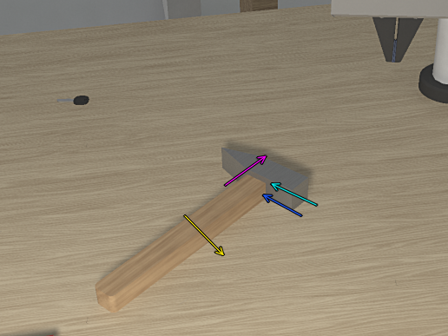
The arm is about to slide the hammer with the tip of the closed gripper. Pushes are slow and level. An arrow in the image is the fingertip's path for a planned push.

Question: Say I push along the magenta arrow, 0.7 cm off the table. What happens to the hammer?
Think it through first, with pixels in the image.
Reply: The push goes from (225, 185) to (265, 156).
In the image, it goes mostly right.
The center of mass is at (258, 185). Projected to the push's height, it's at (258, 191).
The push's line passes above the center of mass.
Pushing right, above the center of mass, turns it clockwise.
Answer: It slides, and turns clockwise by about 45° (seen from above).
